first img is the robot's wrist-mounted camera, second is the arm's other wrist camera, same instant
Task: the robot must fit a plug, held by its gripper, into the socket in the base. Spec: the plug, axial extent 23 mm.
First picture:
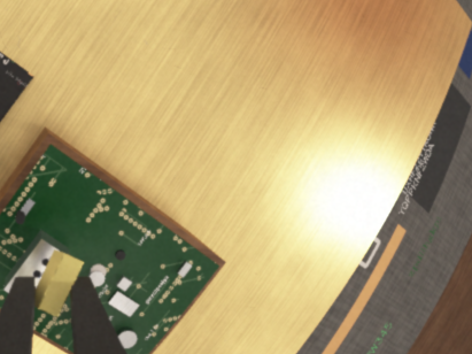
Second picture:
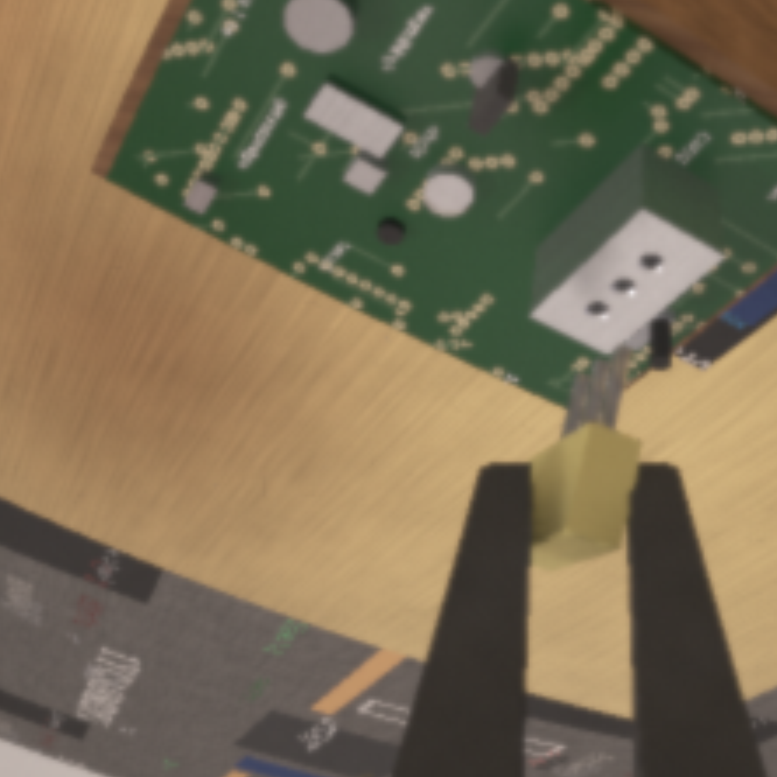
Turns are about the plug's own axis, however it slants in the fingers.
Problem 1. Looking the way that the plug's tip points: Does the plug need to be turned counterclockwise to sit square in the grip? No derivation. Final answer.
yes
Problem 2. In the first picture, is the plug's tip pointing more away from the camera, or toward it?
away
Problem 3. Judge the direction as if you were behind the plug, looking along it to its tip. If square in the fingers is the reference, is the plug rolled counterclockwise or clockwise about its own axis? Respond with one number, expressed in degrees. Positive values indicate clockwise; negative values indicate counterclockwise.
26
